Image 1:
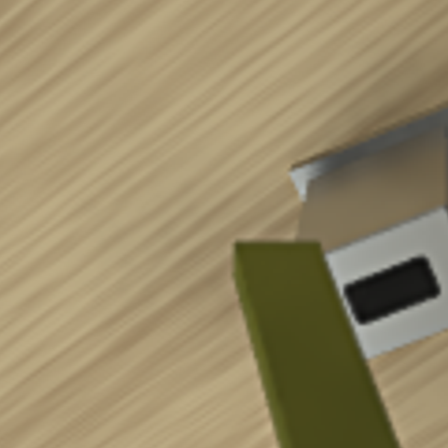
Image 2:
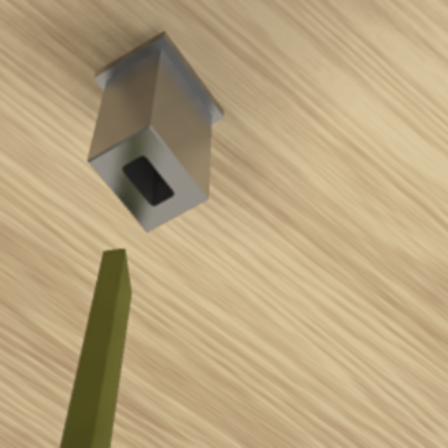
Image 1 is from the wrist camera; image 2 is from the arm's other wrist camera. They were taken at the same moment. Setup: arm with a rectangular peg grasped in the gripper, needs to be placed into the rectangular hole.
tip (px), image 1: x=275, y=257
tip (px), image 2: x=117, y=272
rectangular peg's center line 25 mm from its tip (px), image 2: x=106, y=336

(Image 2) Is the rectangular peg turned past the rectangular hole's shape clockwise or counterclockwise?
clockwise

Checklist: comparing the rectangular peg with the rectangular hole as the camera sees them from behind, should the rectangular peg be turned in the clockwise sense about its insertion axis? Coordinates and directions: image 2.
No
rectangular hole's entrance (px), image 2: x=148, y=181
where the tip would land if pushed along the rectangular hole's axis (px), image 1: x=283, y=227
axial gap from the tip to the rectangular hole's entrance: 10 mm

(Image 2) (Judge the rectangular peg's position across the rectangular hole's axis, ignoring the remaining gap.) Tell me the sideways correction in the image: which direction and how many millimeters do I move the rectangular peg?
Right, 3 mm
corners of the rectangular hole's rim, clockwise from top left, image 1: x=339, y=286, x=425, y=253, x=443, y=294, x=358, y=327
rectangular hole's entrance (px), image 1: x=391, y=290
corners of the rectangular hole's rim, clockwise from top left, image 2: x=119, y=167, x=144, y=154, x=176, y=194, x=152, y=207
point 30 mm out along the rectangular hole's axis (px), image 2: x=135, y=279
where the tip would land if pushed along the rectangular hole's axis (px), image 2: x=122, y=239
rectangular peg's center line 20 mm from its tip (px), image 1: x=302, y=337

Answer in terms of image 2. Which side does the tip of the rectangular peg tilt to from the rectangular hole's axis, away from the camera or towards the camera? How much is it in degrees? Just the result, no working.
13° away

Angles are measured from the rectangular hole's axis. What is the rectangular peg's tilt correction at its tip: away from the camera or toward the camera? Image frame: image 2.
The tip needs 13° toward the camera.
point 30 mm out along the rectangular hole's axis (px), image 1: x=385, y=396

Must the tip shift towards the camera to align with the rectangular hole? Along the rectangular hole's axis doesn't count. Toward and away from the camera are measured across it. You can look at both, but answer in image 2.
yes

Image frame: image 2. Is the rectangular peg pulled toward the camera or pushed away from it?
pushed
